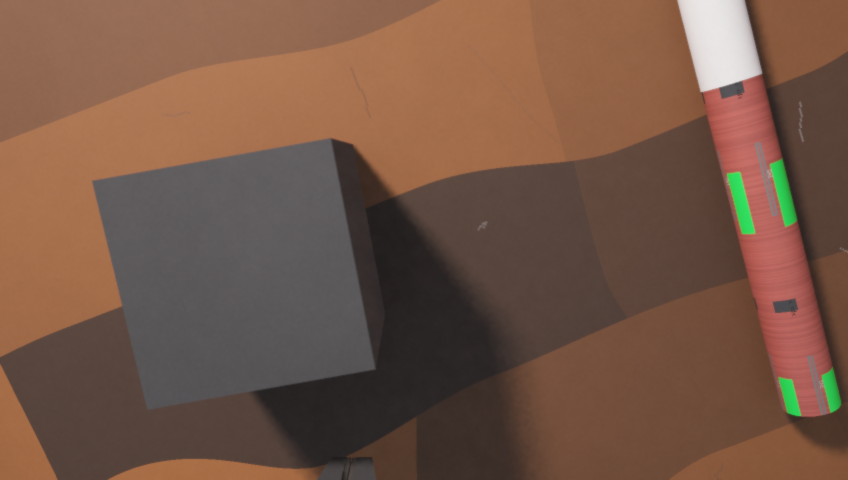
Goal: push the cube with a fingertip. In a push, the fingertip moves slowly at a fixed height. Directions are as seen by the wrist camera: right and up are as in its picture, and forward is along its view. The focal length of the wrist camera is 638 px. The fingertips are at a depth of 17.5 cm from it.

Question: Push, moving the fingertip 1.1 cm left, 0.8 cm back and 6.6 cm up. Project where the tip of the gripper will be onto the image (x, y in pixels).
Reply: (304, 227)

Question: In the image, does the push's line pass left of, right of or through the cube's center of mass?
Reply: Right of it

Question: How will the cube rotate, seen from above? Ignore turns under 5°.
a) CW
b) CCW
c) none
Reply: b
